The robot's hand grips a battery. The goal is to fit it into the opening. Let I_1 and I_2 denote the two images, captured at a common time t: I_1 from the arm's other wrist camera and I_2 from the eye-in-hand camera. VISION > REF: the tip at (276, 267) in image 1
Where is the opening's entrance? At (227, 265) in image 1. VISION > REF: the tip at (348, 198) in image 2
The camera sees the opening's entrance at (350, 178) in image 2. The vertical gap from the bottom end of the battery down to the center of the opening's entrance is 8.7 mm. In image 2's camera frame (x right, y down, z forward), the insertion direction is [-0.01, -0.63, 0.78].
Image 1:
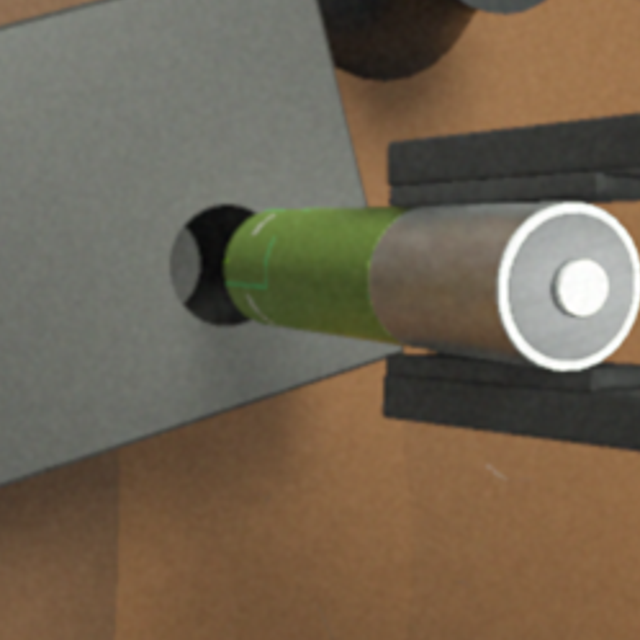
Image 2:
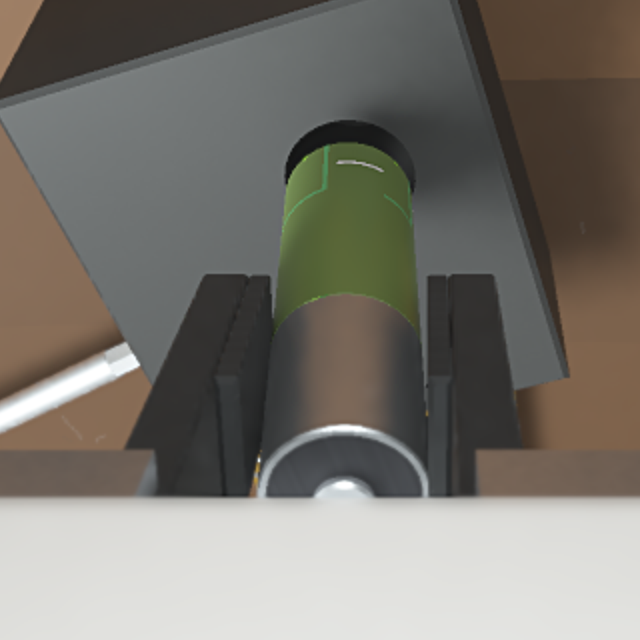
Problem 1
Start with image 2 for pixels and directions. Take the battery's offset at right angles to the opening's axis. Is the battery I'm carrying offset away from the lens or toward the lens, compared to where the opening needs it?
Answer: It's offset toward the lens.

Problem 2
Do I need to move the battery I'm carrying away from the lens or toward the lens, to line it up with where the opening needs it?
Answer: I need to move it away from the lens.

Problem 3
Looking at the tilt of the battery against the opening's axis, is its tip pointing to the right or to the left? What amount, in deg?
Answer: left, 1°

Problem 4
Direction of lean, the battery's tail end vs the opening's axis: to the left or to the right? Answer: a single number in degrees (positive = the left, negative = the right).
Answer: -1

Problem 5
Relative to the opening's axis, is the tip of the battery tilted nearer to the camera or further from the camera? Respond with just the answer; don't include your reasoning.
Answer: further

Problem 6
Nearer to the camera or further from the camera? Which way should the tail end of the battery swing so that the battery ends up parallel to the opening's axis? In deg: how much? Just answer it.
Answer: further, 3°
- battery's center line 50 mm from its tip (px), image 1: (573, 287)
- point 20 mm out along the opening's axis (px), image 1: (301, 266)
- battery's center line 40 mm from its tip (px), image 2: (345, 420)
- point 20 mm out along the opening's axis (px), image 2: (344, 274)
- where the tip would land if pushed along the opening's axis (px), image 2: (351, 159)
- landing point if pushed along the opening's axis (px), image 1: (246, 267)

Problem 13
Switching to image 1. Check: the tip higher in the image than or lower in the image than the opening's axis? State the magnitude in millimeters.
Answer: lower, 0.2 mm
